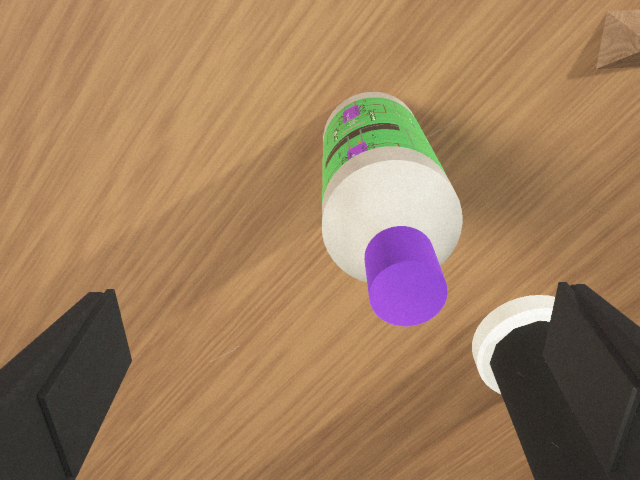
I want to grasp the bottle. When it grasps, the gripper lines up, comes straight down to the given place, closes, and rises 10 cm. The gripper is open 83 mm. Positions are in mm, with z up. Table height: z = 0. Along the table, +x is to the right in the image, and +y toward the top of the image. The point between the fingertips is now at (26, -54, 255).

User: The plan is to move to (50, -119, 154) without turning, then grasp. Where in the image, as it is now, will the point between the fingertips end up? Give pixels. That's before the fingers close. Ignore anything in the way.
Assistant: (388, 301)

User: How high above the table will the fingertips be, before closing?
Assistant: 154 mm

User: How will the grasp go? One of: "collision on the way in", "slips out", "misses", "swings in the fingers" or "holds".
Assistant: slips out

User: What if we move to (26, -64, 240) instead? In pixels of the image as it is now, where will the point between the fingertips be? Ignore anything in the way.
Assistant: (333, 315)

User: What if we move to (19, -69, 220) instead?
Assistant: (306, 287)

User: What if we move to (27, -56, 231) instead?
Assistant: (338, 268)

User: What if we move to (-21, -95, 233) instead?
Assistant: (158, 395)
